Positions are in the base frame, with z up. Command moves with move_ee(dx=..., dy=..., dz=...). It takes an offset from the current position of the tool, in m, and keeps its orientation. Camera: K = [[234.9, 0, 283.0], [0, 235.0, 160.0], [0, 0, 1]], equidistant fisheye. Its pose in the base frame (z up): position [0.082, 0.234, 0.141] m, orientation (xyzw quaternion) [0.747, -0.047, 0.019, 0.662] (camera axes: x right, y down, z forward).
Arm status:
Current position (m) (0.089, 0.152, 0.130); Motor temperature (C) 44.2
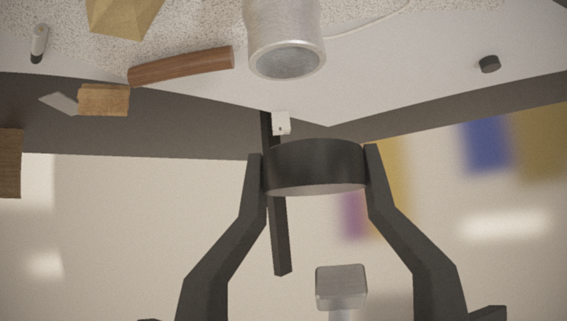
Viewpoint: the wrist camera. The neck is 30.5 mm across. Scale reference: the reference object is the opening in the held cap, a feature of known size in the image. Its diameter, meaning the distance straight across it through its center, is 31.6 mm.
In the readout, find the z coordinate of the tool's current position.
0.130 m

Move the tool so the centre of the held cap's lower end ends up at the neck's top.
move_ee(dx=-0.005, dy=0.001, dz=-0.036)
